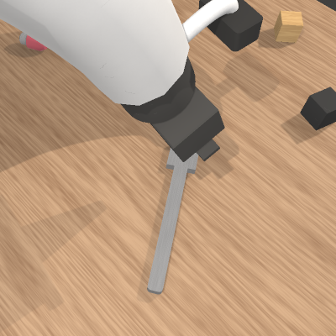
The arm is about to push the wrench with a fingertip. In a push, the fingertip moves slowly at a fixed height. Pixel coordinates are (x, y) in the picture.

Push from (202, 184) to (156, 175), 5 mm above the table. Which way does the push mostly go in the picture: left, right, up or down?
left

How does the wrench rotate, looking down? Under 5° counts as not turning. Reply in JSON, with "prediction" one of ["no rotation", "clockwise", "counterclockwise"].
{"prediction": "counterclockwise"}
